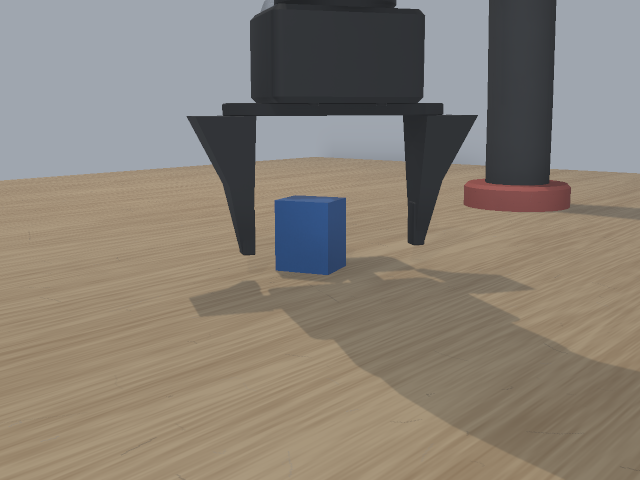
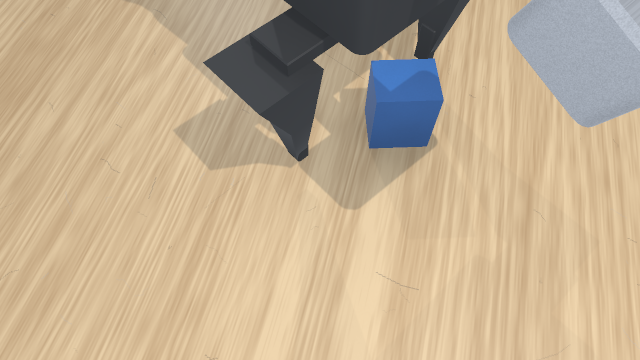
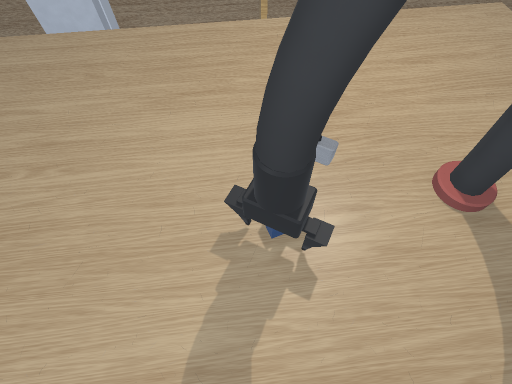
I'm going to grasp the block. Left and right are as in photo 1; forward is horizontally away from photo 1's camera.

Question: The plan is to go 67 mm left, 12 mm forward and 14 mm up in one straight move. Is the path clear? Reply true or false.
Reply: false
